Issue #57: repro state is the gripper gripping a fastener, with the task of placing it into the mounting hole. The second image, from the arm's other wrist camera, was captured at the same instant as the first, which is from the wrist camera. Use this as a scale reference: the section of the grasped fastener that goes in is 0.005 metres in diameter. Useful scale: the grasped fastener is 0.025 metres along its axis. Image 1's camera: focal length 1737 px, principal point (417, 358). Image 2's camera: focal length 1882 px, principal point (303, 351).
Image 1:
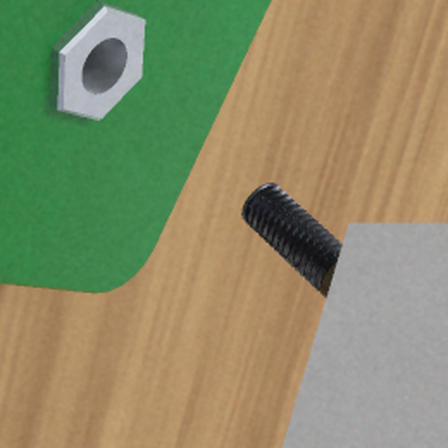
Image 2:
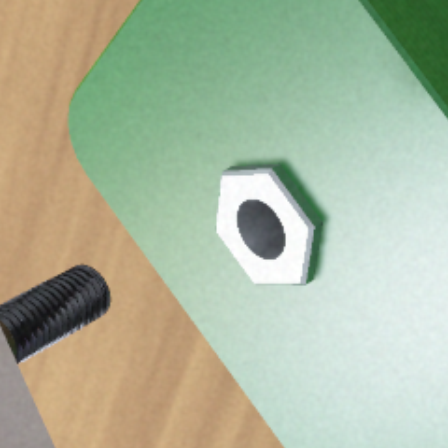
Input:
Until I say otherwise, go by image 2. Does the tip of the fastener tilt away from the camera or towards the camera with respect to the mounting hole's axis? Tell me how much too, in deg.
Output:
Away, 9°

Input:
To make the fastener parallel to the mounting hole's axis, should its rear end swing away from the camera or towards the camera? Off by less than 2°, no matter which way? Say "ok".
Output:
Away

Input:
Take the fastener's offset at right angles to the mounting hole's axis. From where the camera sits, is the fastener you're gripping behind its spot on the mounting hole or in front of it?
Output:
In front

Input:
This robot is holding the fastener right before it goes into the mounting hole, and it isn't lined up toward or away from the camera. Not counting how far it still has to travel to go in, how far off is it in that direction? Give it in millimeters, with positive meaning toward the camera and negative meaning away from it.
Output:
+3 mm
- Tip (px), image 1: (260, 202)
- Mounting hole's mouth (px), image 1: (104, 66)
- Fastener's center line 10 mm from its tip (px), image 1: (325, 263)
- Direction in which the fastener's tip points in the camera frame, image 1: [-0.66, -0.62, 0.42]
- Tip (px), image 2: (89, 290)
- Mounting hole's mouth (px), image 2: (260, 229)
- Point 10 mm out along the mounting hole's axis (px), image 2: (187, 270)
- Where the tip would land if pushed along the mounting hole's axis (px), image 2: (268, 194)
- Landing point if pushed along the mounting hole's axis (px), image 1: (100, 102)
